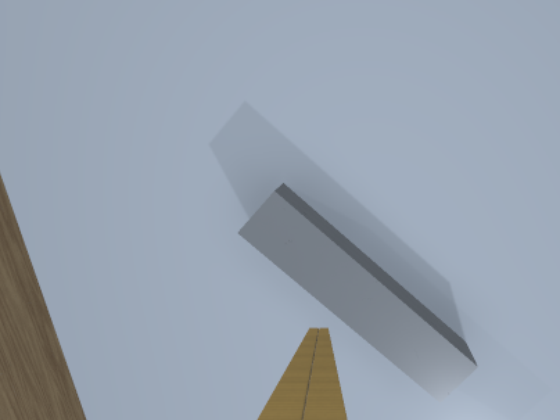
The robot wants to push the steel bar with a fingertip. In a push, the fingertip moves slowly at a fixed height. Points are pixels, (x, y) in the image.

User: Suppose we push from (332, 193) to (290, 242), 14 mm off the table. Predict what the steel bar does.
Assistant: It slides, and turns counterclockwise by about 20° (seen from above).
